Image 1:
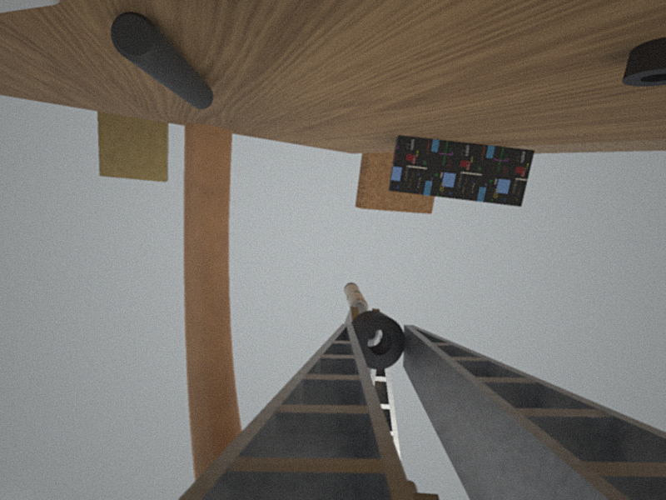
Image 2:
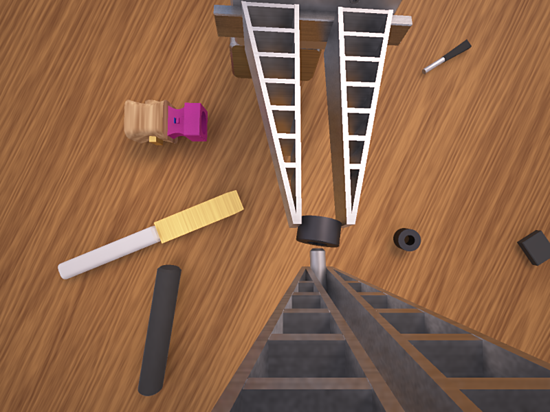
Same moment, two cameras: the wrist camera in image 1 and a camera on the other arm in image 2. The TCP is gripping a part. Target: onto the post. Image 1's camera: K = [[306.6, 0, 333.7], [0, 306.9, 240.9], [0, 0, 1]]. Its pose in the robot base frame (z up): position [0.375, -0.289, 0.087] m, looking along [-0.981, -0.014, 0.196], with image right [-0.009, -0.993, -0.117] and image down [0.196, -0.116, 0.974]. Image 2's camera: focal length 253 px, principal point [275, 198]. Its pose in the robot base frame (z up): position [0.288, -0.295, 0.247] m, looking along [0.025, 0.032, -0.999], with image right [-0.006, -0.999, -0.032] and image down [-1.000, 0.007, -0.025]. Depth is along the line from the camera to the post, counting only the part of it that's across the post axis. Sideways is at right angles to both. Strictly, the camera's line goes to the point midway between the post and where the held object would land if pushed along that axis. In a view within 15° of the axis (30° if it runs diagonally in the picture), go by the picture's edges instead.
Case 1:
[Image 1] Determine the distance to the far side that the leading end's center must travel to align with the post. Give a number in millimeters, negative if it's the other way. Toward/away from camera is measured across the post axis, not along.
0
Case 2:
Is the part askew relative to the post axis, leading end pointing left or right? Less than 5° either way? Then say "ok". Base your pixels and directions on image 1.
left
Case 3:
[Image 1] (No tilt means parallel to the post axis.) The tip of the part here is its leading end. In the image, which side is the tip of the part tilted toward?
Left
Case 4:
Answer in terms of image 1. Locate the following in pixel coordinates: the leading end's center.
[371, 334]
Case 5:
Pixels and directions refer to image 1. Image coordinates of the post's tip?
[370, 334]
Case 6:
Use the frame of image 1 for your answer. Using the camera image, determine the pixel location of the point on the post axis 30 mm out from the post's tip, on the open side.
[384, 367]
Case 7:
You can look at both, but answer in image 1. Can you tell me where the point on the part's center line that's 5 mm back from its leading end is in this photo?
[375, 338]
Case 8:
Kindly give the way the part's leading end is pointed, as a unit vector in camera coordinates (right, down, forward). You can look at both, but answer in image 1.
[-0.19, 0.02, 0.98]
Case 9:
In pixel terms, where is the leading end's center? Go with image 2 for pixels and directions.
[317, 243]
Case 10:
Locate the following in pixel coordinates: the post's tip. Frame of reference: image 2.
[317, 248]
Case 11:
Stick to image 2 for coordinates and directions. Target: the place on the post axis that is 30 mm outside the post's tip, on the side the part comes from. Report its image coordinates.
[314, 178]
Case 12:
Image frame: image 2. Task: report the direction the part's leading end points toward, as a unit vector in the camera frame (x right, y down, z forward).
[-0.17, 0.95, -0.26]
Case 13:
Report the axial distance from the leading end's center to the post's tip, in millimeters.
2 mm
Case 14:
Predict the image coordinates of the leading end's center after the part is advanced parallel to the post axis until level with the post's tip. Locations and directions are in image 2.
[317, 248]
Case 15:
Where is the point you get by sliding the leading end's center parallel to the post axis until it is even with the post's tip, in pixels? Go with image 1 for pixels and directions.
[370, 333]
